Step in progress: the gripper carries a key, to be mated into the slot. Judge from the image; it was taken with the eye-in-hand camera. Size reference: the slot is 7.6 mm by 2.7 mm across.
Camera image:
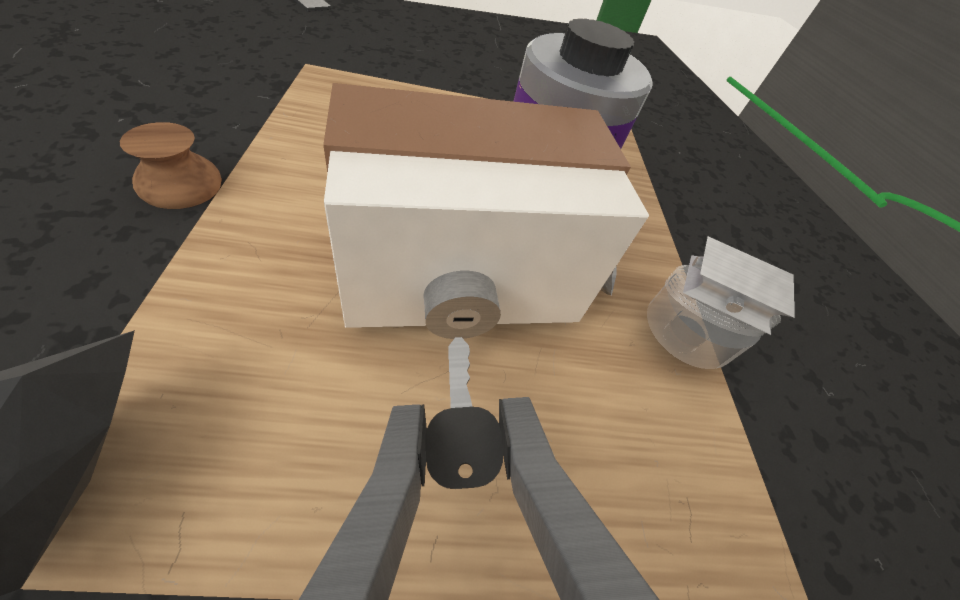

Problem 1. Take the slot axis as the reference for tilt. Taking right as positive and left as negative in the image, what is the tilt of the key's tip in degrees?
3.9°
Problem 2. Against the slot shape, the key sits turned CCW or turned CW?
CCW
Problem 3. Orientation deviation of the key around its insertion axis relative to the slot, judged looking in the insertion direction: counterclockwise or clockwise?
counterclockwise
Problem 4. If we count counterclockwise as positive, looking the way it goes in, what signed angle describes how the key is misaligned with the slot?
9.3°
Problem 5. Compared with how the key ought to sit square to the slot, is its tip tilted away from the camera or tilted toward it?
Toward it
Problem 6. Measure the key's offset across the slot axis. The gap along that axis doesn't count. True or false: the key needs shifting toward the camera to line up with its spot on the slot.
False
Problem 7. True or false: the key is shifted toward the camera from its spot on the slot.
True
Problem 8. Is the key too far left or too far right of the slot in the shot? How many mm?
Left, 2.6 mm
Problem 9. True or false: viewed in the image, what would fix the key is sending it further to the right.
True
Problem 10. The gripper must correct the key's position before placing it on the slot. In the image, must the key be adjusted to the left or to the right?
To the right
